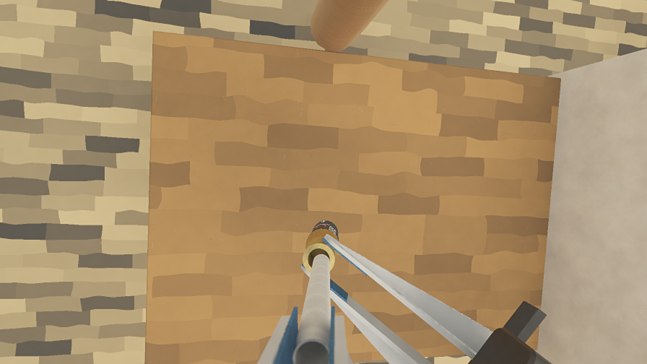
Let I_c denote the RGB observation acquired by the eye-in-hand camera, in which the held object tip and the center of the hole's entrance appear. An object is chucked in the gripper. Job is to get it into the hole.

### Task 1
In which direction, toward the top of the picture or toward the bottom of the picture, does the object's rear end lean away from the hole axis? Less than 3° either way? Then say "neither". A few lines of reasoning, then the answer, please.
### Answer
Tip at (321, 262)
50 mm back along its center line: (319, 285)
If it were straight, that would be at (316, 285)
The difference has a component of 0.0 px toward the top of the picture
At about 2.4 px/mm, that's 0.0 / 2.4 = 0.0 mm
Its rear end leans asin(0.0 / 50) = 0° that way
=> neither
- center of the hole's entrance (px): (318, 259)
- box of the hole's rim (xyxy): [307, 248, 329, 270]
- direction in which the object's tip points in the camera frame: [0.01, 0.03, 1.00]
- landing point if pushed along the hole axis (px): (321, 260)
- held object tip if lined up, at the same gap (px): (318, 261)
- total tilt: 1°
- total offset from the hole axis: 1.8 mm
